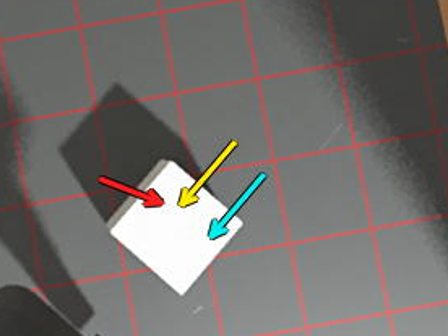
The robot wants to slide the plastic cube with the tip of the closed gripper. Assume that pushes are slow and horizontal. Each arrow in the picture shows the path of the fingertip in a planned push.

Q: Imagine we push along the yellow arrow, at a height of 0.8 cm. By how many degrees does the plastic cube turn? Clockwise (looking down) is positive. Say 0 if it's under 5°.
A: 0
